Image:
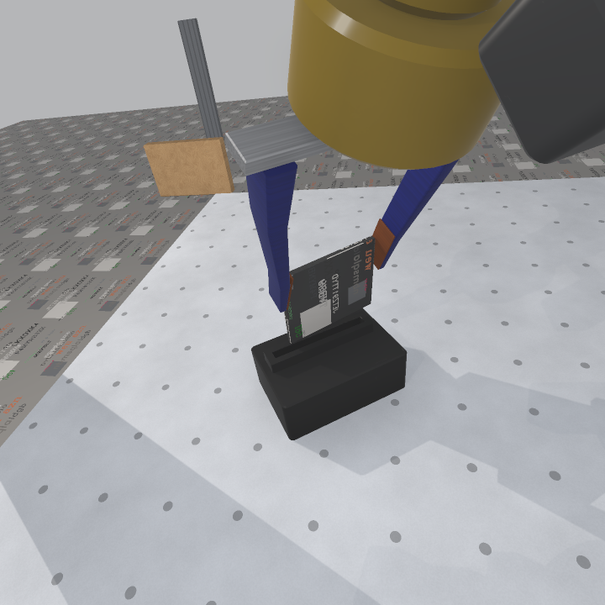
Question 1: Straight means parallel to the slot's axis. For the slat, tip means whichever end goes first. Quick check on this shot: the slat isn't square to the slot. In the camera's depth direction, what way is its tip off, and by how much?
Away from the camera, 8°
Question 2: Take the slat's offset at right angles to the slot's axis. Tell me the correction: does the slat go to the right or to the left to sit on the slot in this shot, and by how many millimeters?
To the left, 9 millimeters
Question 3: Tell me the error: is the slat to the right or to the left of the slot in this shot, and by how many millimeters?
To the right, 9 millimeters
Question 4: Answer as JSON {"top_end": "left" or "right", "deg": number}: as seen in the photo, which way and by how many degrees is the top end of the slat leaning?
{"top_end": "right", "deg": 2}
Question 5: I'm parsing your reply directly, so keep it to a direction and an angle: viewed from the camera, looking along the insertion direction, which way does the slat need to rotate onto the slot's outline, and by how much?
clockwise 5°
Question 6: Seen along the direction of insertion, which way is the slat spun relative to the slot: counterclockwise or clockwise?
It's spun counterclockwise.
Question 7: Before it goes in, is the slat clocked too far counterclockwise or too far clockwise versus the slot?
counterclockwise
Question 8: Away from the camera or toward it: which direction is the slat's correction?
Toward the camera.
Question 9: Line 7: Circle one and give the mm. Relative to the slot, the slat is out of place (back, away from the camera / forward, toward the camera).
Back, away from the camera, 9 mm
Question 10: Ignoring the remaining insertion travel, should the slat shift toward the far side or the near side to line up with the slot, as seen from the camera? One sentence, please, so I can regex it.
It should shift toward the near side.
